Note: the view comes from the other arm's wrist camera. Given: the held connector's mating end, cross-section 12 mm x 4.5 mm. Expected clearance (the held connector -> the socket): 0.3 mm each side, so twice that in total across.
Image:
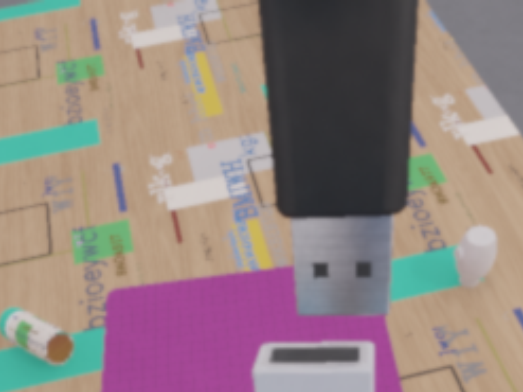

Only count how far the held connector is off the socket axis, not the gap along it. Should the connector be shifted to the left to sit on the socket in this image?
Yes

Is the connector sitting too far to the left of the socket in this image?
No

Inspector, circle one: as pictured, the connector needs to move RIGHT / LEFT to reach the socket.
Left
